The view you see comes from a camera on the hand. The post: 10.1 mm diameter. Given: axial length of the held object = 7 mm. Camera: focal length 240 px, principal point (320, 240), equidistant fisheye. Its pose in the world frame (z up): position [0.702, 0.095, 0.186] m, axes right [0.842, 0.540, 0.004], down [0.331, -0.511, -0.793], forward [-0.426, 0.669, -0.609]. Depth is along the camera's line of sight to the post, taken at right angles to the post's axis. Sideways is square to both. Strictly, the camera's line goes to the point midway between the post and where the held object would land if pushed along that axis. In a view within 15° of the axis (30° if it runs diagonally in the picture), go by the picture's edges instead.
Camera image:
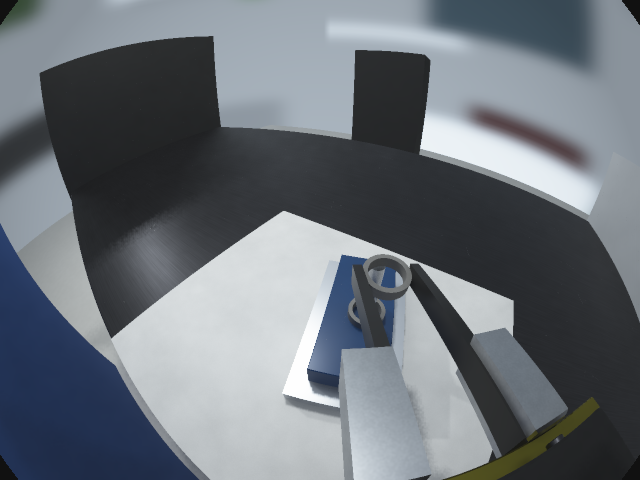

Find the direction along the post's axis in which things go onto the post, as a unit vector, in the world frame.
[0.00, 0.00, -1.00]
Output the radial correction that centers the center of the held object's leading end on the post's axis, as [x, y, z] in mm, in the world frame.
[-8.7, 10.7, 0.0]
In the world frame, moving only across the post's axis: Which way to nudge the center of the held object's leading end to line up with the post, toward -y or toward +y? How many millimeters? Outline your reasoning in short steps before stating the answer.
Move to the right ≈ -6.3 mm, along [0.98, 0.21, 0.00]
Move away from the viewer ≈ 12.3 mm, along [-0.21, 0.98, 0.00]
y: -6.3 × 0.21 + 12.3 × 0.98 = 10.7 mm
Answer: 10.7 mm +y
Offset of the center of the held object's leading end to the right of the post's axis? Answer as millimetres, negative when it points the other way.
+6.3
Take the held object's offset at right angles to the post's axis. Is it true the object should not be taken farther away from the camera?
No
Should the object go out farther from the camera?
Yes
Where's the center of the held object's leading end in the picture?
(384, 280)
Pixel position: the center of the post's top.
(377, 264)
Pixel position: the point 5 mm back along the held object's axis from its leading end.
(386, 274)
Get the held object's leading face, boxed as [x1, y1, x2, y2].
[360, 262, 408, 300]
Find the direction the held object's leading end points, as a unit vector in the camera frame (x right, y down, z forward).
[-0.02, 0.75, 0.66]
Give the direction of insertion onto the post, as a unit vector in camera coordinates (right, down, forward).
[0.00, 0.79, 0.61]
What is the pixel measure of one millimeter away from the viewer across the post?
1.1
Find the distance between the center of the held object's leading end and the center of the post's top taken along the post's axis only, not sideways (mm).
1.0
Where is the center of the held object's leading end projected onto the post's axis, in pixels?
(377, 263)
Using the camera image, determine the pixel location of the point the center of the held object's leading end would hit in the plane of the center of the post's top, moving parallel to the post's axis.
(384, 281)
